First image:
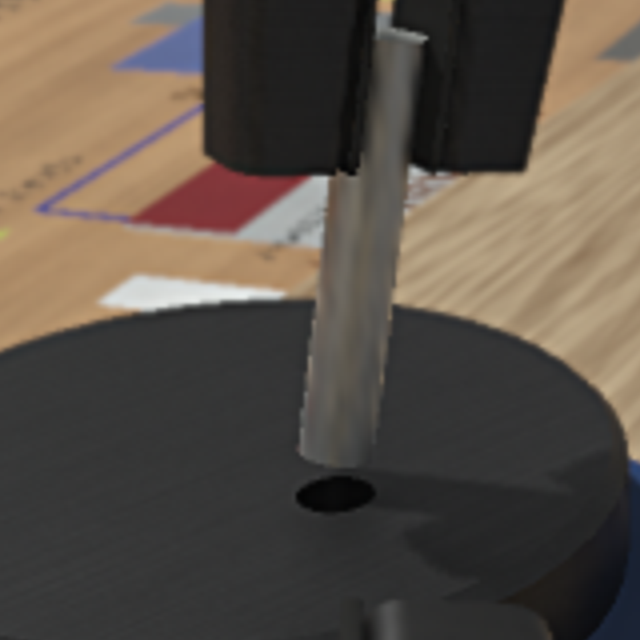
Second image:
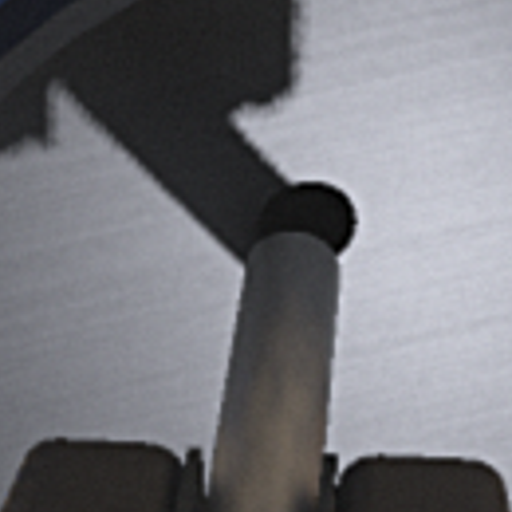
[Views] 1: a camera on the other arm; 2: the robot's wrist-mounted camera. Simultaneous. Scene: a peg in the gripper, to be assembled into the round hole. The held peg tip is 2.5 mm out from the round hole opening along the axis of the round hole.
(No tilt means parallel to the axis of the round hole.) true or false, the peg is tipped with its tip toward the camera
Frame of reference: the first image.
true
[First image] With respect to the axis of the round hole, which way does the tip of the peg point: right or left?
Left
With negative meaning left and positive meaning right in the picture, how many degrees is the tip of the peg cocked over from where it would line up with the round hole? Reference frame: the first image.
-11°
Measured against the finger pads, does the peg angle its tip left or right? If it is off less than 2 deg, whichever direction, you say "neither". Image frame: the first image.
neither
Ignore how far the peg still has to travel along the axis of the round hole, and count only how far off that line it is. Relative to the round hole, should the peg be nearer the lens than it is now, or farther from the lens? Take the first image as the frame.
Nearer
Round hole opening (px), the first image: [335, 494]
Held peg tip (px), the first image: [335, 453]
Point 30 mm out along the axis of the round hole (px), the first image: [308, 140]
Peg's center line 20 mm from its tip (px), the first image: [364, 216]
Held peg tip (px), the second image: [293, 273]
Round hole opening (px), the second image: [307, 225]
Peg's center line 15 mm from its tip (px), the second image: [275, 407]
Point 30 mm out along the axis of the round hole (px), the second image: [393, 505]
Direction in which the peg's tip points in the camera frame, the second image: [0.02, -0.60, 0.80]
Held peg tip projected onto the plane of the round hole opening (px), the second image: [287, 254]
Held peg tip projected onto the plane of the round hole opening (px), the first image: [337, 480]
